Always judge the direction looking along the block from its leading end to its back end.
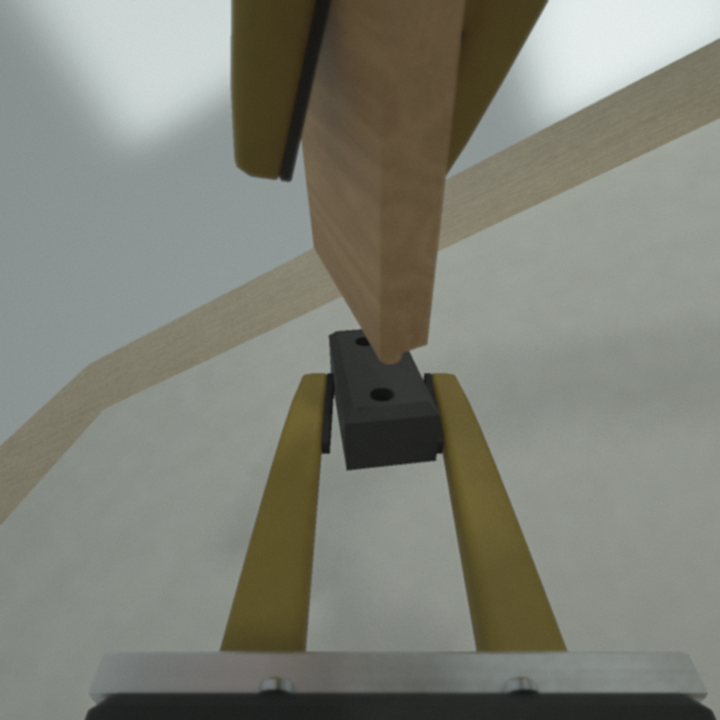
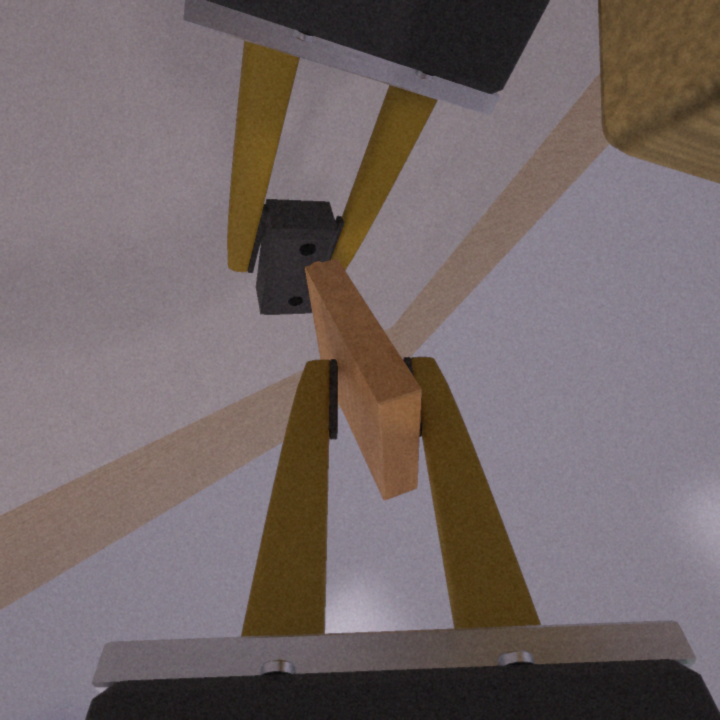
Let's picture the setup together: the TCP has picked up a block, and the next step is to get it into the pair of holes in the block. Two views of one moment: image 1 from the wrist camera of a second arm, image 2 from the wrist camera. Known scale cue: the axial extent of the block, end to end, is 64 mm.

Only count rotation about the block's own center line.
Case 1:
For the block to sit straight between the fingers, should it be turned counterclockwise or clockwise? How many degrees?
3° counterclockwise
